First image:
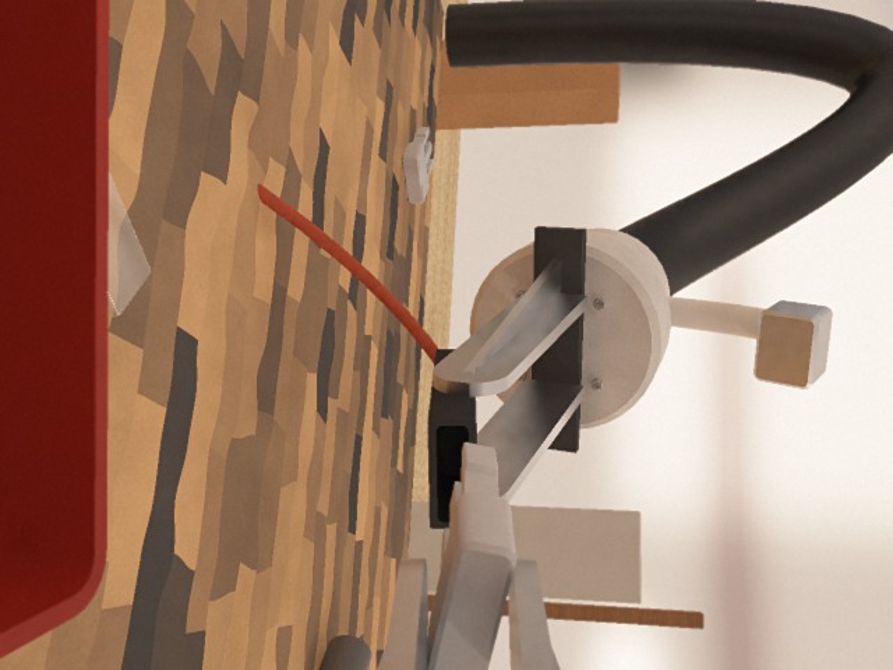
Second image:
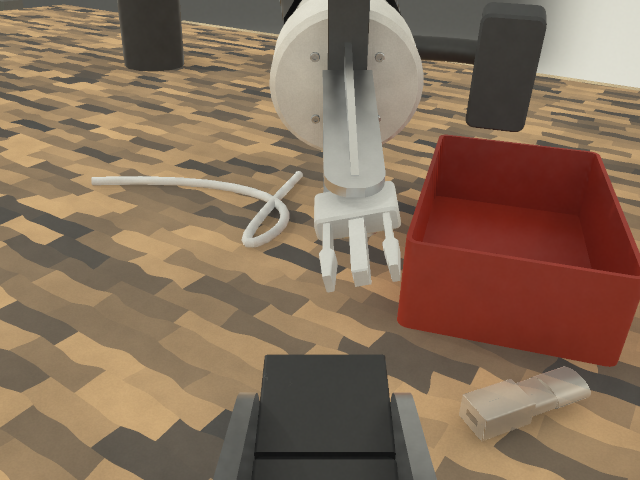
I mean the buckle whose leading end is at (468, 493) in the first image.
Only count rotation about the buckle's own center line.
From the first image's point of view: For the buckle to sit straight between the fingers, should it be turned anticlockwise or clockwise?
anticlockwise

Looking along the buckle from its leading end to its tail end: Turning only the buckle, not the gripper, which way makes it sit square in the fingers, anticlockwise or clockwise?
clockwise

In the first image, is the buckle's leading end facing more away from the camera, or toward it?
away

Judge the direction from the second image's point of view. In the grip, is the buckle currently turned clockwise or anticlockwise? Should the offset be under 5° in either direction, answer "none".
anticlockwise
